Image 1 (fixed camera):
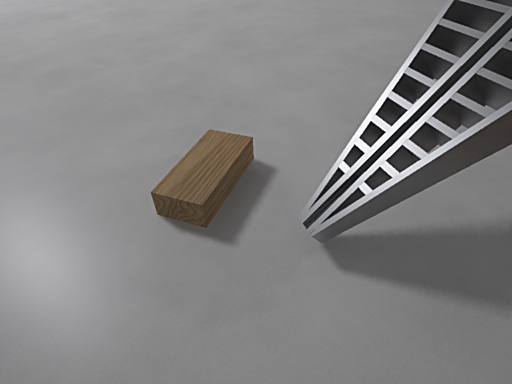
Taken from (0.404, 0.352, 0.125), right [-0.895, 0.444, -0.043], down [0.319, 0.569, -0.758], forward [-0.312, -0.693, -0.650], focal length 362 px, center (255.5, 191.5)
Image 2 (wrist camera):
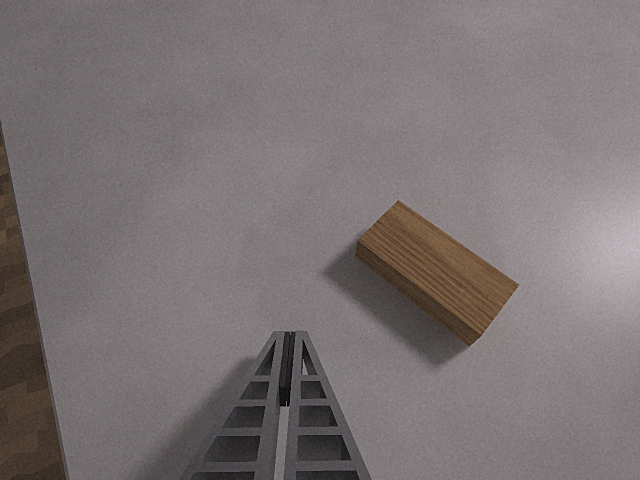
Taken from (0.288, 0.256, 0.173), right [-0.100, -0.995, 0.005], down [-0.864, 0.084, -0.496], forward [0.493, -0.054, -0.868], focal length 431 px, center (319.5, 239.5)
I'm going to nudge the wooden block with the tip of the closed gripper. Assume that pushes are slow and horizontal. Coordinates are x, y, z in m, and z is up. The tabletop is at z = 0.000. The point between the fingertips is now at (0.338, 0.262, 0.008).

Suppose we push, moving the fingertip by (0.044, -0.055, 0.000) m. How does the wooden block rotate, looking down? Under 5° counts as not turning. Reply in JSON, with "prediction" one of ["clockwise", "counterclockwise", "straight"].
{"prediction": "clockwise"}

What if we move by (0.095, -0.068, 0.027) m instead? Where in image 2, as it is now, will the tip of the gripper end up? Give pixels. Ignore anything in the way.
(424, 100)
